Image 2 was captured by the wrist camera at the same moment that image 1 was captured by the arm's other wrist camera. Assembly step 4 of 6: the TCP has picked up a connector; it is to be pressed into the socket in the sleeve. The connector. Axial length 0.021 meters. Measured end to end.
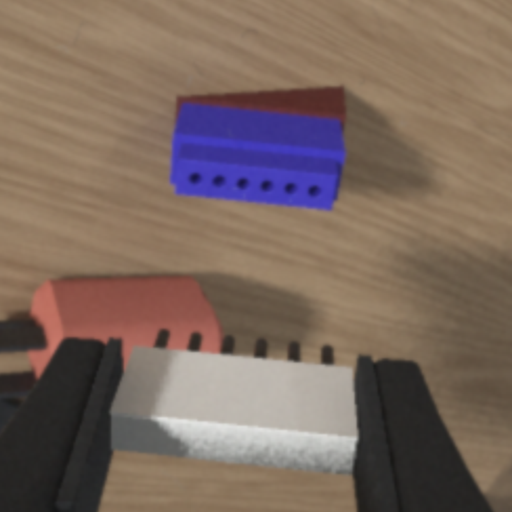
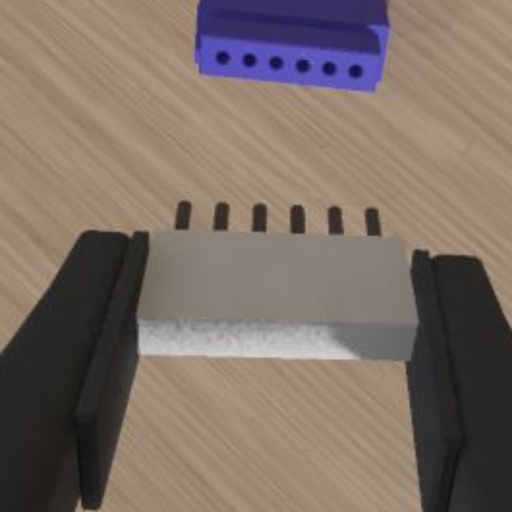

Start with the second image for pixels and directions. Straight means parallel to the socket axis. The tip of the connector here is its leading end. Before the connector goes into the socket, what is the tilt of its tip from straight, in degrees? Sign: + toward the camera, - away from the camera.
+4°
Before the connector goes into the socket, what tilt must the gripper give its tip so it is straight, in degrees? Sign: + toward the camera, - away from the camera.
-4°
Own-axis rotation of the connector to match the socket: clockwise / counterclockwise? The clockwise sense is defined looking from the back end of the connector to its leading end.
clockwise
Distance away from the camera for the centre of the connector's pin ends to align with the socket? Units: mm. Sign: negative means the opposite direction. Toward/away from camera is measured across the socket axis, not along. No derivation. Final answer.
+2.3
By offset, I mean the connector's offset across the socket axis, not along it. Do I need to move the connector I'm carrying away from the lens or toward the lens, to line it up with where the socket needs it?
I need to move it away from the lens.
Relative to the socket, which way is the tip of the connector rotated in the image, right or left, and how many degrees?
Left, 3 degrees
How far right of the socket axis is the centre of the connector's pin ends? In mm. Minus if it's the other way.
+0.1
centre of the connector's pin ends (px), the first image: (245, 341)
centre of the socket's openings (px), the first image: (255, 185)
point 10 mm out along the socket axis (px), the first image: (254, 210)
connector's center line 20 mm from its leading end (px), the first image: (231, 440)
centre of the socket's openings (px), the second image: (289, 64)
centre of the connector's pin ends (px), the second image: (278, 209)
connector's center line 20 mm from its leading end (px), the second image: (277, 334)
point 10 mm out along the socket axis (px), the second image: (287, 91)
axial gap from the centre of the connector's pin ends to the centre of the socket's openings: 45.0 mm
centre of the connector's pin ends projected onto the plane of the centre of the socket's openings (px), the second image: (290, 53)
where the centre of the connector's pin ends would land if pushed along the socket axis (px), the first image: (254, 195)
